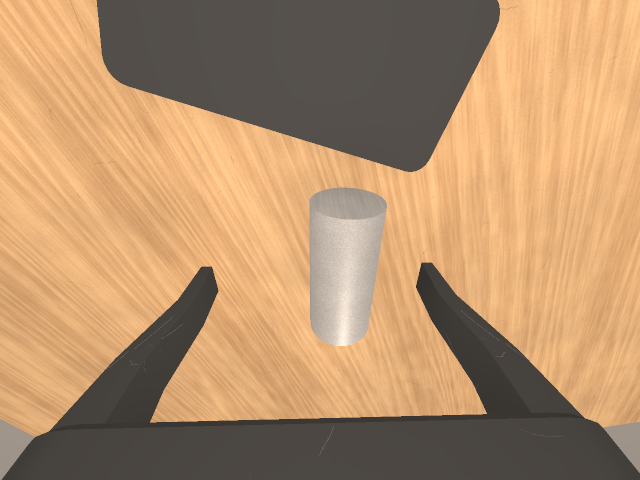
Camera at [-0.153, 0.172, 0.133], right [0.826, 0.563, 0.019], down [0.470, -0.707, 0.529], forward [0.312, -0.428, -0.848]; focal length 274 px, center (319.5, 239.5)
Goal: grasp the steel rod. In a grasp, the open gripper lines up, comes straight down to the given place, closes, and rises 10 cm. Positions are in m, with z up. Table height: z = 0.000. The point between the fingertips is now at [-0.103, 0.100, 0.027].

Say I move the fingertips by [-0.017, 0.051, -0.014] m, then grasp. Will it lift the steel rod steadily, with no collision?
No.

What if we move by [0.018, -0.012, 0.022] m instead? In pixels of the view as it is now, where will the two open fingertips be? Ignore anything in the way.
[227, 343] and [444, 338]

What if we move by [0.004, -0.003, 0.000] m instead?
[219, 286] and [419, 282]
